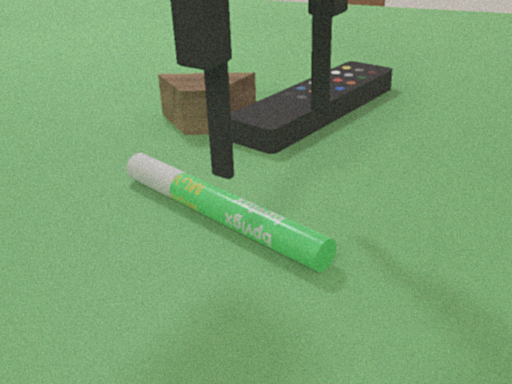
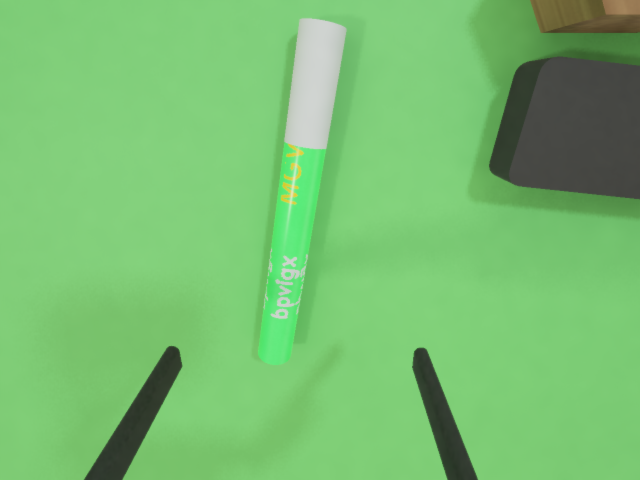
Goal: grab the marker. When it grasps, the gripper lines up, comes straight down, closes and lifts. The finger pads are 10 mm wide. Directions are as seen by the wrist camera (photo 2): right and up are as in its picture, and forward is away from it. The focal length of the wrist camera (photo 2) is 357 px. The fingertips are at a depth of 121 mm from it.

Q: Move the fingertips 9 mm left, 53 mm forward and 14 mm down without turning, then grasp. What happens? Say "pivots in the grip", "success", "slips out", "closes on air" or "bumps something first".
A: success

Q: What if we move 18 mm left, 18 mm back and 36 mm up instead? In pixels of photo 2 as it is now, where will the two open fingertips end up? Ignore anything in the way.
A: [96, 251] and [365, 251]
